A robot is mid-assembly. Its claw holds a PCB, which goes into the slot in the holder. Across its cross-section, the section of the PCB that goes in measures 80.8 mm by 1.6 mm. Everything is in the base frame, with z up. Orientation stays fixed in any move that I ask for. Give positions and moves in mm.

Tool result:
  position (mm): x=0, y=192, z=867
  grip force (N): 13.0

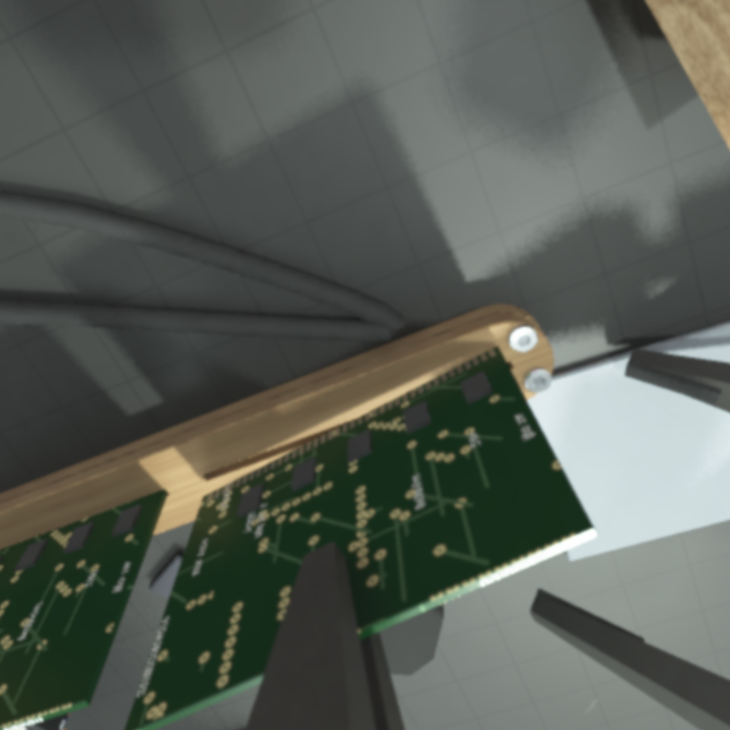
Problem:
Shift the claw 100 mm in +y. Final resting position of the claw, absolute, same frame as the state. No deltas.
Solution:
x=0, y=292, z=867
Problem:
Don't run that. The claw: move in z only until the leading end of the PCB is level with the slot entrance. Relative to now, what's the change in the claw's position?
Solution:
x=0, y=0, z=-3
